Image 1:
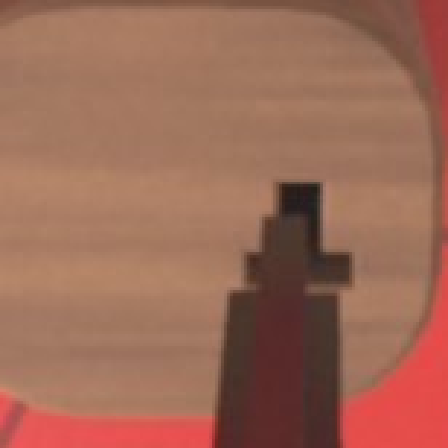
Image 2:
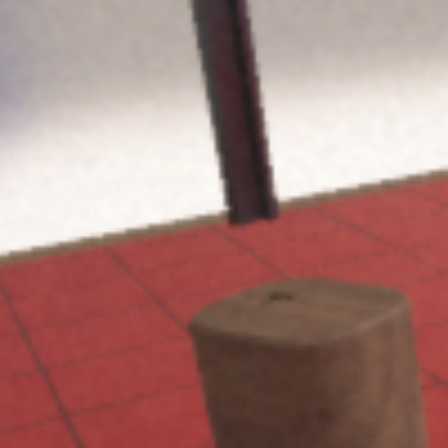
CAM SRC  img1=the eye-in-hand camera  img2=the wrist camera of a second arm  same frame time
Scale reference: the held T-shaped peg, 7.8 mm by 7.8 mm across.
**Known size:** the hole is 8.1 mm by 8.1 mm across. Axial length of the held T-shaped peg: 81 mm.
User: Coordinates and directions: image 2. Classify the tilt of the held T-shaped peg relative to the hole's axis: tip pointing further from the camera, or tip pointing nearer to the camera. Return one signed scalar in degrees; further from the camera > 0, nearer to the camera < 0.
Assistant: 1
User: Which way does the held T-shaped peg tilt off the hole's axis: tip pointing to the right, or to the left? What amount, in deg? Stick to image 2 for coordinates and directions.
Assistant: left, 1°
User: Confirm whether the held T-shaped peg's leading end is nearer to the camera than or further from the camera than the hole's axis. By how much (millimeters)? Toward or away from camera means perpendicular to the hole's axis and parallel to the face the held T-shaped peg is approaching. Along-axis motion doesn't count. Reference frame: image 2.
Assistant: nearer, 3.0 mm
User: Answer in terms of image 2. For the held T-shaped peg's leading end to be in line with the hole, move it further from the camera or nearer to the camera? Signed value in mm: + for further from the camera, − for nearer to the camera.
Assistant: 3.0
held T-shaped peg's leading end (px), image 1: [284, 269]
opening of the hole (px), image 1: [300, 235]
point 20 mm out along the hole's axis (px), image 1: [305, 329]
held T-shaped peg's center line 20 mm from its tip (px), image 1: [279, 378]
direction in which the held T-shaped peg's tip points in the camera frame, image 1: [0.03, -0.40, 0.92]
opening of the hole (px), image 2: [270, 298]
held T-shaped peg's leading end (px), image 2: [249, 221]
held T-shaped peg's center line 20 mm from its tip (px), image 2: [231, 110]
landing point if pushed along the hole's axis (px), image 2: [264, 303]
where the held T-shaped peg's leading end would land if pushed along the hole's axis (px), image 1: [282, 198]
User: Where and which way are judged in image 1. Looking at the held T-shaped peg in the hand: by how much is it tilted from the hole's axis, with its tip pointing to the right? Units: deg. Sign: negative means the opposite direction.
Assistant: 1
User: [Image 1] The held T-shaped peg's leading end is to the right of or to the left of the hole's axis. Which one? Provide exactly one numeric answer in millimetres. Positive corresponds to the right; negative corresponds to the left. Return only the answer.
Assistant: -1.3
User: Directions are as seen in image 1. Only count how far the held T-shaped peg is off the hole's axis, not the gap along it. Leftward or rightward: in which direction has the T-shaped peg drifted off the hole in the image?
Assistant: Leftward
